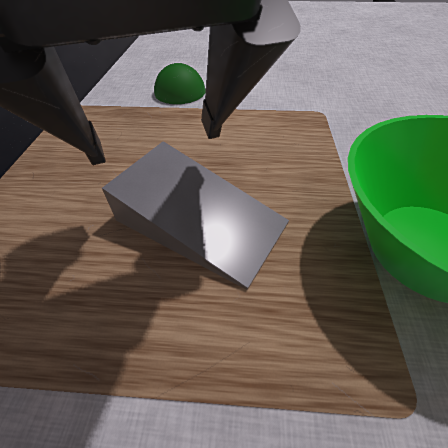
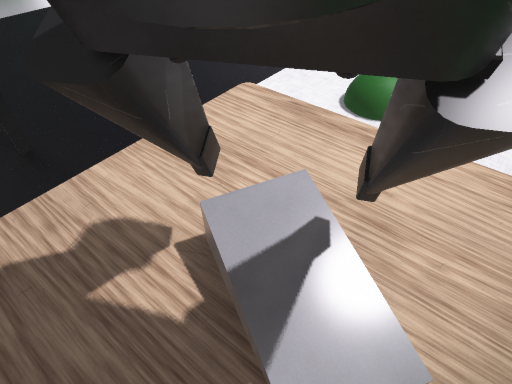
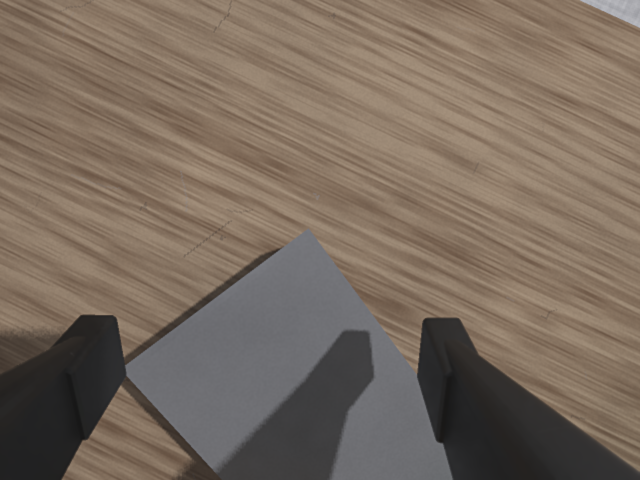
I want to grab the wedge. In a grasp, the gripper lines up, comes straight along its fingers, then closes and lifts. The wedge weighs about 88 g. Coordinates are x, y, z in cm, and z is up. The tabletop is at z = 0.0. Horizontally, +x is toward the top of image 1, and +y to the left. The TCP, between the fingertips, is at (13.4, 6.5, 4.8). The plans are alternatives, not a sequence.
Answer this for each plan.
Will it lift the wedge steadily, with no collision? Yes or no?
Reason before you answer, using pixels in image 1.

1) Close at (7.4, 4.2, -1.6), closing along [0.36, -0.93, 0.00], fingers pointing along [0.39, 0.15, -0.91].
Open fingertips: (148, 296) and (240, 265)
Their height above the table: -1.6 cm
Way in: a finger hits the wedge at (254, 269).
Answer: No

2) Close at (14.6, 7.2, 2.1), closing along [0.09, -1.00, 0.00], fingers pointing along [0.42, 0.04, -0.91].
Open fingertips: (112, 166) and (200, 160)
Their height above the table: 2.1 cm
Way in: a finger hits the wedge at (202, 168).
Answer: No
